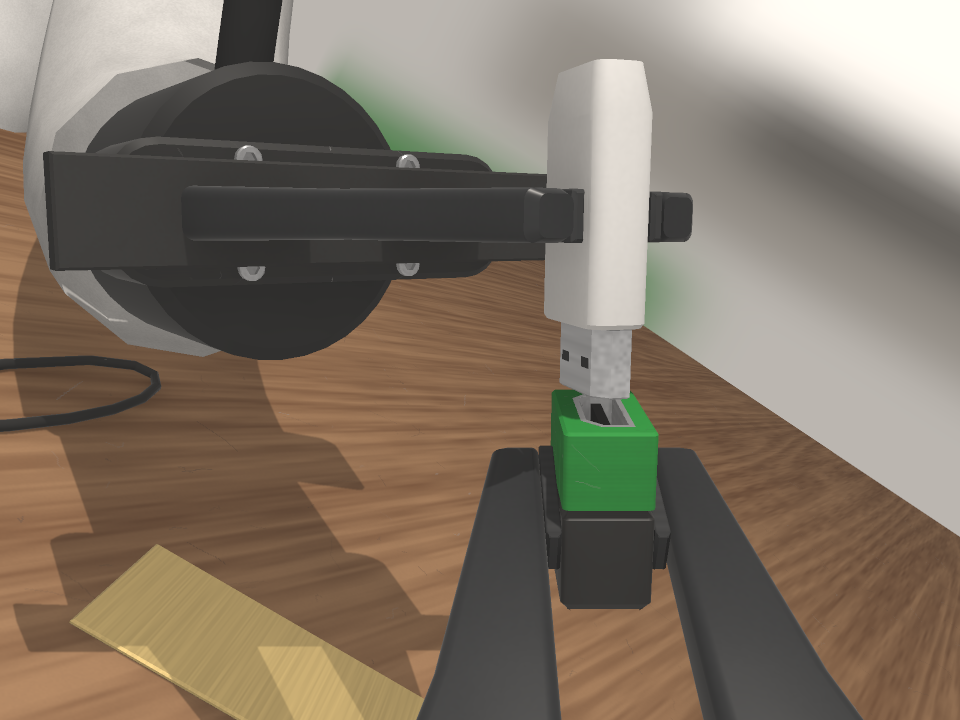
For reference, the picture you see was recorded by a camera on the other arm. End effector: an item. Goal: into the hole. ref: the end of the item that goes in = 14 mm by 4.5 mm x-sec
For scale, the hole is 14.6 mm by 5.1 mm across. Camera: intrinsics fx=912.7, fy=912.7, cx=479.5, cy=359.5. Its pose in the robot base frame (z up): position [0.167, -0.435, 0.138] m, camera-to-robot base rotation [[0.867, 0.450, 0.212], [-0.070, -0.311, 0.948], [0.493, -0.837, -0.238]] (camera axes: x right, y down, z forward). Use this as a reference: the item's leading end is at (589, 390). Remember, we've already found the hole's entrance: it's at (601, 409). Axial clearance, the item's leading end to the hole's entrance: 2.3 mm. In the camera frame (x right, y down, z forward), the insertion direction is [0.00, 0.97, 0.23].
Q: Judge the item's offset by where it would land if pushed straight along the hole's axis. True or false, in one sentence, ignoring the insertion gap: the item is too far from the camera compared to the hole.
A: True, it is too far from the camera.
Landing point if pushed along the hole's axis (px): (589, 407)
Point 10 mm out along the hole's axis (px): (603, 334)

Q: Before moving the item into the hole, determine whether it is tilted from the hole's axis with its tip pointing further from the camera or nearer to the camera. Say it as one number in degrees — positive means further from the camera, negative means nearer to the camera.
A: -4

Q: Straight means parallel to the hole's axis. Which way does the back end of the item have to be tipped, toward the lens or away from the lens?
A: Toward the lens

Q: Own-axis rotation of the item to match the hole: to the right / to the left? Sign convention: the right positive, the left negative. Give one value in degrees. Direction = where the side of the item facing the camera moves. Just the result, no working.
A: -18

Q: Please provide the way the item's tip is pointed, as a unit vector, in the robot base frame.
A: [0.47, -0.16, -0.87]

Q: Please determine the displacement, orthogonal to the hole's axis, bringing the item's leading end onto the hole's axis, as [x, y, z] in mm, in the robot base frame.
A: [1.1, -1.1, 0.7]

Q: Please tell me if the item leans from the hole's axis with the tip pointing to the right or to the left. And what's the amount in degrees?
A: 0 deg

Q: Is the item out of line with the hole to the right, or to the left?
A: left

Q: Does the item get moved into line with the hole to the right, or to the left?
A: right

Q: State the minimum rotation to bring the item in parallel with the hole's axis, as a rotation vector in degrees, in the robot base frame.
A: [4, -1, 2]

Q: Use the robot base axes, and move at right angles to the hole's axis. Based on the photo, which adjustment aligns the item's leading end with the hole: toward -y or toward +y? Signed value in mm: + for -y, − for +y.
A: 1.1
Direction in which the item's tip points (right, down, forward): [-0.01, 0.99, 0.16]
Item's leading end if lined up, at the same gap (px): (601, 391)
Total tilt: 4 deg
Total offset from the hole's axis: 1.7 mm
